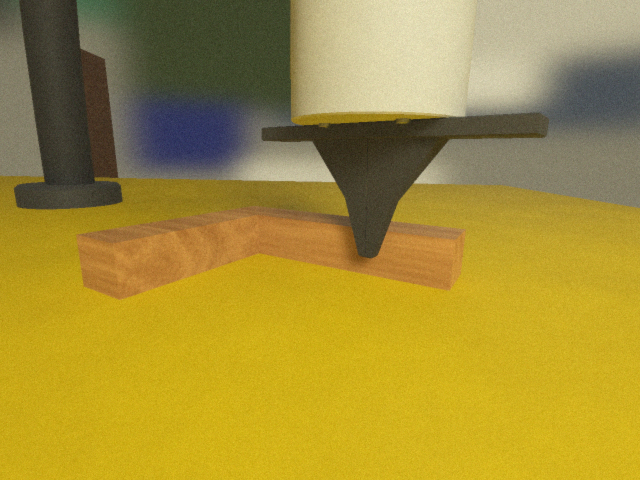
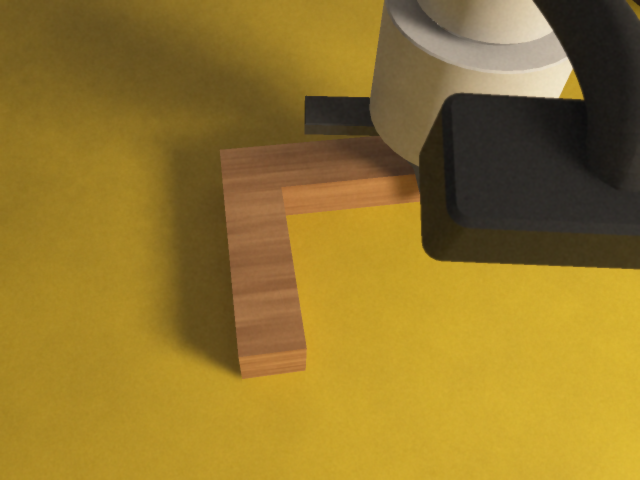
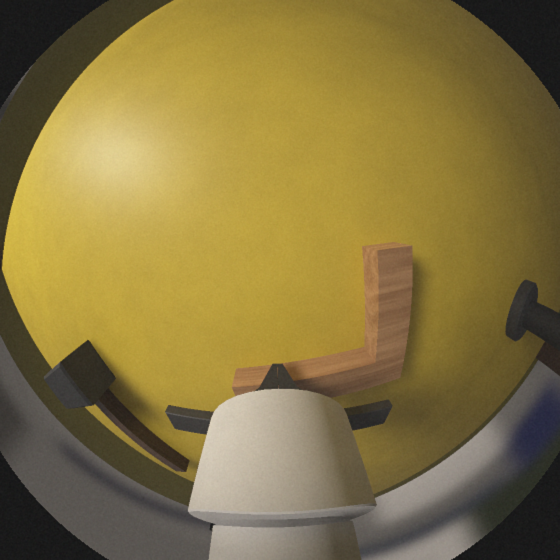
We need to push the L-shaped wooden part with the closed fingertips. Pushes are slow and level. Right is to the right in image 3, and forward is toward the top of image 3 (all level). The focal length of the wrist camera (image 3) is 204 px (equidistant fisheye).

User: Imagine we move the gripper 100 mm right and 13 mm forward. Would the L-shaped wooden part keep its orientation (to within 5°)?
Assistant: Yes

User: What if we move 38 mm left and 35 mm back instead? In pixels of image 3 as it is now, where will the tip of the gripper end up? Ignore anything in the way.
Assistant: (228, 397)

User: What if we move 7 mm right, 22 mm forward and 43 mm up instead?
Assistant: (293, 387)

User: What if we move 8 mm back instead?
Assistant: (277, 374)
